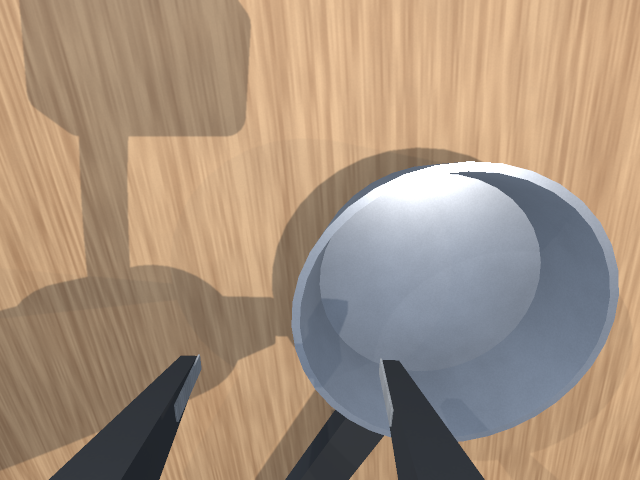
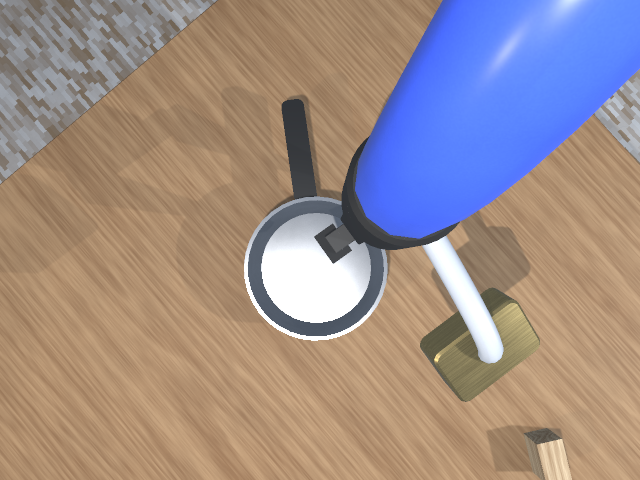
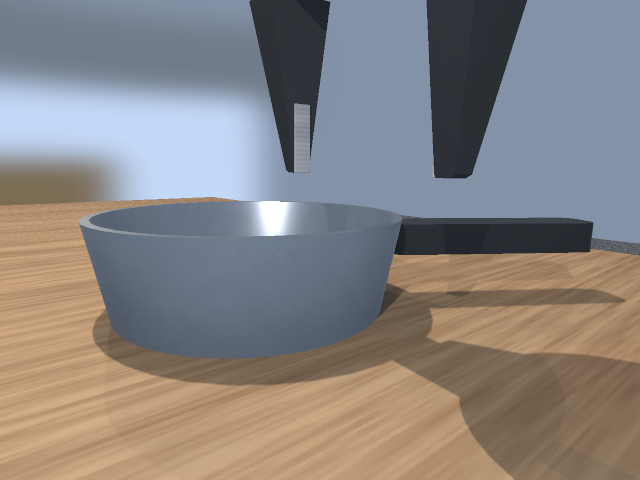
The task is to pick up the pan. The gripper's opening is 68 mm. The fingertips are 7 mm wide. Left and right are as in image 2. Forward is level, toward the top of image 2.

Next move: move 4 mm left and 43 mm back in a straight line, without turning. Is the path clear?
Yes.
